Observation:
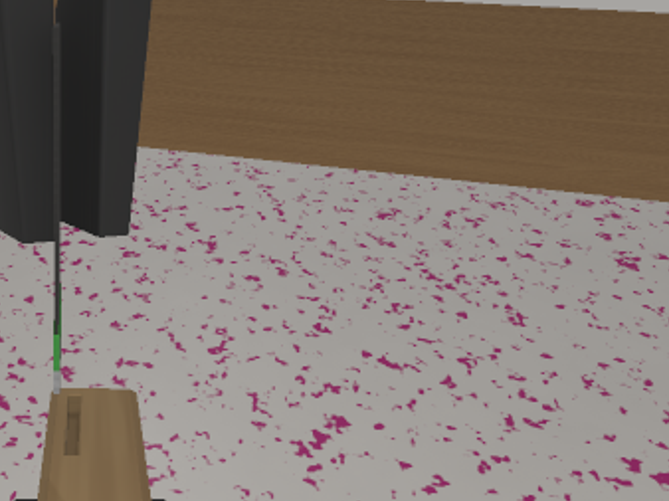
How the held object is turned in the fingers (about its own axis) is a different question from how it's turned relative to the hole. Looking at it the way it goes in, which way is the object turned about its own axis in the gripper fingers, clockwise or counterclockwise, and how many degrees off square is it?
23° clockwise
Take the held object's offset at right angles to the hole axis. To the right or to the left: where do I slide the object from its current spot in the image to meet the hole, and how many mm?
To the right, 2.7 mm
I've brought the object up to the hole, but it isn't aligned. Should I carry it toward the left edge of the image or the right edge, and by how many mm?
The right edge, 2.7 mm
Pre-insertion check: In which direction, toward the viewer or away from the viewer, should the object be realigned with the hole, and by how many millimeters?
Away from the viewer, 2.4 mm
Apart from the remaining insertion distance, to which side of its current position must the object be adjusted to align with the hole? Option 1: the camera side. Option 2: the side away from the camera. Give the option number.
2
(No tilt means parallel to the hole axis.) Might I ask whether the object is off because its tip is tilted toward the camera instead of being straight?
No
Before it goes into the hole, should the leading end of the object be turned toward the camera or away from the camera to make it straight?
toward
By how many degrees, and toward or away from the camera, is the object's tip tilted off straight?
4 degrees, away from the camera.
